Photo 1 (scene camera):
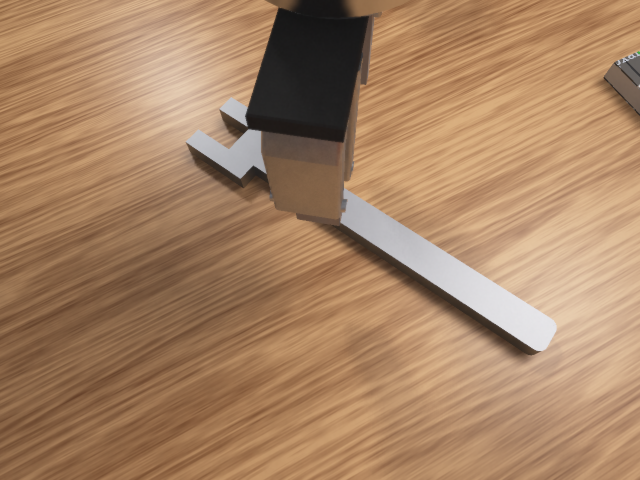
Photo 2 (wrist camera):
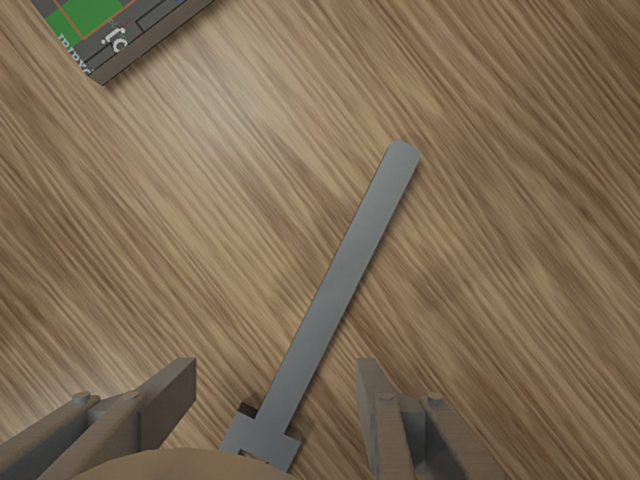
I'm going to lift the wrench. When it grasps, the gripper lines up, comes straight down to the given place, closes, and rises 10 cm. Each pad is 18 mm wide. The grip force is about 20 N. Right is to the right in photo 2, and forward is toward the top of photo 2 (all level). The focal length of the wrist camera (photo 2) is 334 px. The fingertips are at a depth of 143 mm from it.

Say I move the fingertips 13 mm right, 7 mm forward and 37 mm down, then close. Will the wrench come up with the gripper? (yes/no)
yes

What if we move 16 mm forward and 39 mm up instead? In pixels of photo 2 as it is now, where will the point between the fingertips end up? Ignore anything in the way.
(258, 380)
